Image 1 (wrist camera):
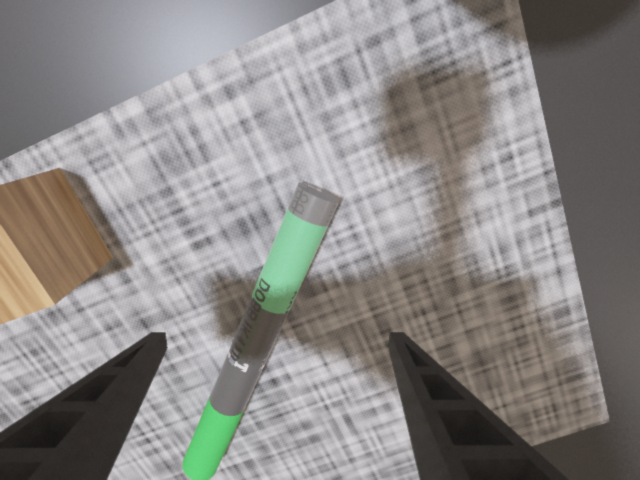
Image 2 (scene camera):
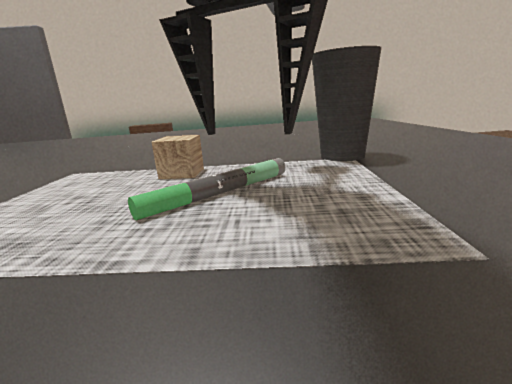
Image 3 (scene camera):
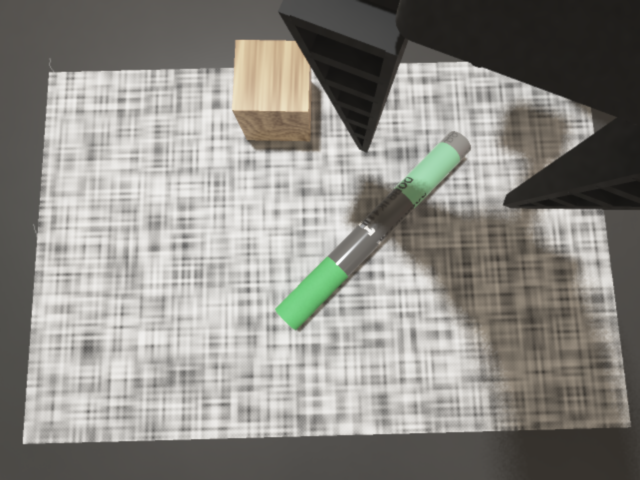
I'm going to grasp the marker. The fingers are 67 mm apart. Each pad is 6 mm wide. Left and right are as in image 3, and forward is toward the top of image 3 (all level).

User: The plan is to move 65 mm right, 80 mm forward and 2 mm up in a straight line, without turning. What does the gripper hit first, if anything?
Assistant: The cup
